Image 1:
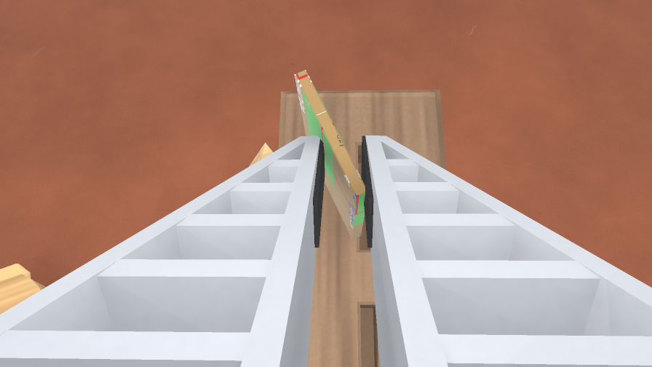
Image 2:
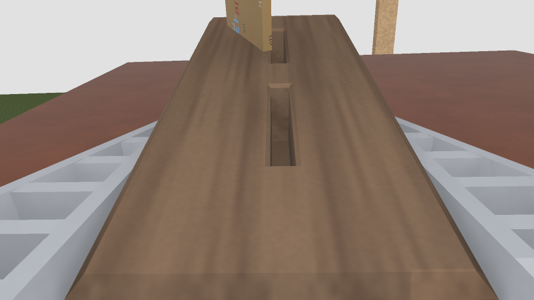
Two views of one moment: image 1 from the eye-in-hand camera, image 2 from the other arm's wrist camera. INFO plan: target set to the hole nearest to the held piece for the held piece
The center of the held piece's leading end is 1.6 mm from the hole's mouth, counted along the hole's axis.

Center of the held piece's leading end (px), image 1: (333, 190)
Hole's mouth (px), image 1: (366, 194)
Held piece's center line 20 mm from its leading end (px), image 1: (331, 157)
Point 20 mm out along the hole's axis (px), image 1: (371, 163)
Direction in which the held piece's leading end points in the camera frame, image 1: [0.04, 0.32, 0.95]
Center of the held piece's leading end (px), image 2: (247, 37)
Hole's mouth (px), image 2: (278, 43)
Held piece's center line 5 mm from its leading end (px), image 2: (246, 16)
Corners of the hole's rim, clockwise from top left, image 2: (271, 29), (283, 28), (286, 62), (270, 62)
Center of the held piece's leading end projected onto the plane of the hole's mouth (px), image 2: (247, 43)
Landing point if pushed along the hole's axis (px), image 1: (333, 192)
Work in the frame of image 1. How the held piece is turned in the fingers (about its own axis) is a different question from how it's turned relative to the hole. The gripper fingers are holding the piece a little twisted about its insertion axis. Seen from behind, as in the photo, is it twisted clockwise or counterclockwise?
Counterclockwise
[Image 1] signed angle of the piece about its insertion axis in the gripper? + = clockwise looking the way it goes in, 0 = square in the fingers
-25°
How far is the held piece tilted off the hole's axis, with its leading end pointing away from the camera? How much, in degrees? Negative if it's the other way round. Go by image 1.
0
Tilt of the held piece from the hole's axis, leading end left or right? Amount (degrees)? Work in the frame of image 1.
0°
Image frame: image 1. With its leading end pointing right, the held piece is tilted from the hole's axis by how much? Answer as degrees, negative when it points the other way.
0
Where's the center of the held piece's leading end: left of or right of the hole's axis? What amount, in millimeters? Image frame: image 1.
Left, 7.5 mm
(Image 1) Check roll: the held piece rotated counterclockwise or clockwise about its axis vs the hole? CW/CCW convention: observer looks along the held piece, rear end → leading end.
Counterclockwise
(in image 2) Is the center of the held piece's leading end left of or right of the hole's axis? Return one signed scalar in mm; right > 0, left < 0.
-7.5
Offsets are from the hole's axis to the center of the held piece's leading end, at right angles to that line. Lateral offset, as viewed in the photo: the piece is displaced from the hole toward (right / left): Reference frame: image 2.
Left
